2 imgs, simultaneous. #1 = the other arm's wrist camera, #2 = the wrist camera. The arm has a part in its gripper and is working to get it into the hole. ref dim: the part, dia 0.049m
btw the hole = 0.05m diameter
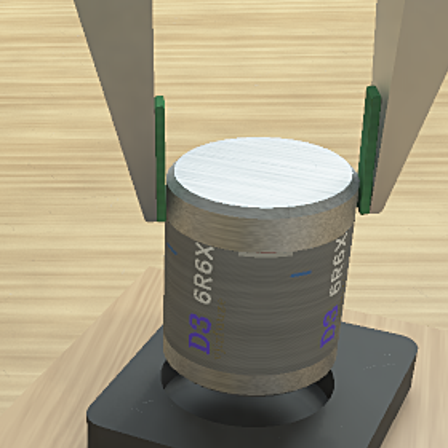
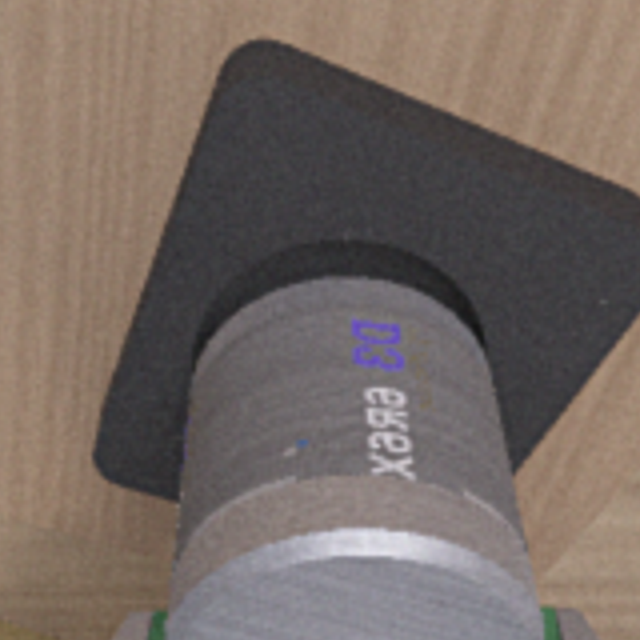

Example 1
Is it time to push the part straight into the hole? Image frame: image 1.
Yes. It's lined up and straight, so slide it straight in.
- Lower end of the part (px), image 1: [248, 352]
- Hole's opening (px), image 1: [246, 376]
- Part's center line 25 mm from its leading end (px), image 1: [254, 275]
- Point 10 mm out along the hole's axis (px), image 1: [248, 347]
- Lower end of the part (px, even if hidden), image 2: [339, 400]
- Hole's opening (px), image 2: [338, 372]
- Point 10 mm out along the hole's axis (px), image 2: [340, 409]
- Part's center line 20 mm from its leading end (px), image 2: [344, 484]
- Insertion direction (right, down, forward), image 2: [0.01, -0.74, 0.68]
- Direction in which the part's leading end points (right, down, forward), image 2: [0.01, -0.74, 0.68]
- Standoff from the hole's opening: 8.1 mm
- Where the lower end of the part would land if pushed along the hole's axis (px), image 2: [338, 370]
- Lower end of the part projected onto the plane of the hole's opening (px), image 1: [246, 376]
